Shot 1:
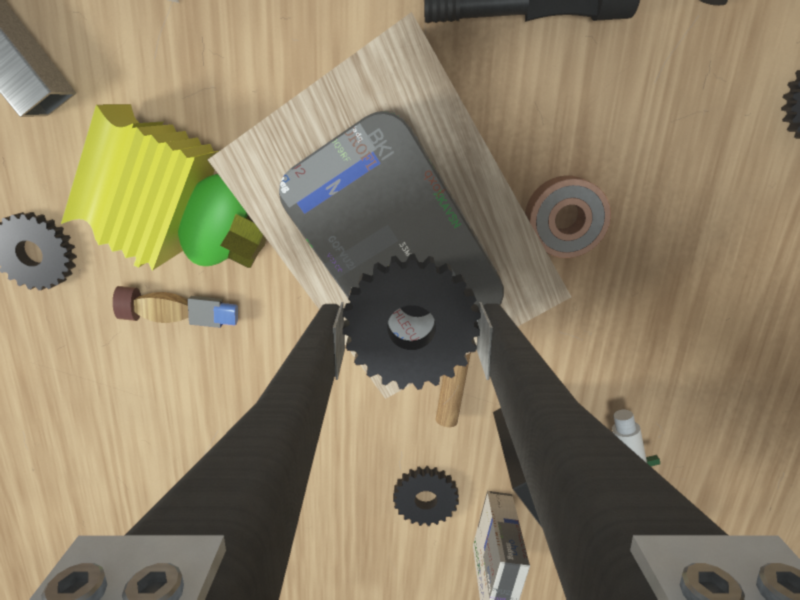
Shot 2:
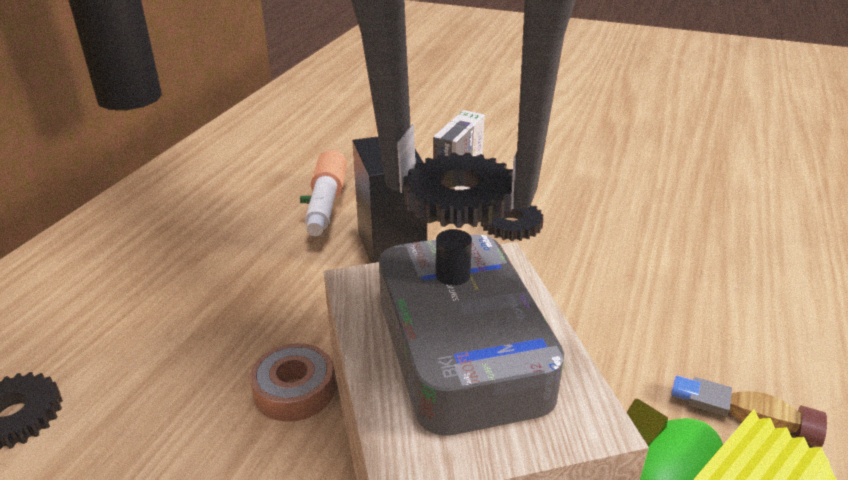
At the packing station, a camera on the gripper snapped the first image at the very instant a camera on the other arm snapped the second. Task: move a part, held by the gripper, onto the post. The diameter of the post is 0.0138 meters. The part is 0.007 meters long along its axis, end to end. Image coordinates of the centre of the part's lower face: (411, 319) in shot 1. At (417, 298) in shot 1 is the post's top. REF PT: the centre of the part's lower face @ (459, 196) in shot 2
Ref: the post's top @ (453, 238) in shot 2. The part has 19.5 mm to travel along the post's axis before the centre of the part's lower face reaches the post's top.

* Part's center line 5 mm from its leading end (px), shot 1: (411, 325)
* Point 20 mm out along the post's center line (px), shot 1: (417, 321)
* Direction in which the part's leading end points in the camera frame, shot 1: [0.00, -0.33, 0.94]
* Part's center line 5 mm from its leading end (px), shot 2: (459, 184)
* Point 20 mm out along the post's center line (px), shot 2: (455, 193)
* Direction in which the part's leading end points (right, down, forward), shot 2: [0.03, 0.82, 0.58]
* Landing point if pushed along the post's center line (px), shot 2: (458, 240)
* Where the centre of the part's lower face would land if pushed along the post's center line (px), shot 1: (411, 296)

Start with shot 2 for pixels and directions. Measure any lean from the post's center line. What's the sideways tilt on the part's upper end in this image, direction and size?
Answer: Left, 2°

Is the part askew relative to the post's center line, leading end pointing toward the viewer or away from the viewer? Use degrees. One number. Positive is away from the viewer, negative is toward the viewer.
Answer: +1

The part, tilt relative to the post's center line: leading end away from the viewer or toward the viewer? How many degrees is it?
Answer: Away, 1 deg

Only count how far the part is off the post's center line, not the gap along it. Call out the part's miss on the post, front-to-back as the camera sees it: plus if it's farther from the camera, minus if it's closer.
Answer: -1.2 mm

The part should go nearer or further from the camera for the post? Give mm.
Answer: Further, 1.2 mm.

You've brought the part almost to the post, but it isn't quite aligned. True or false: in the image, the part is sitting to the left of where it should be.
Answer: False
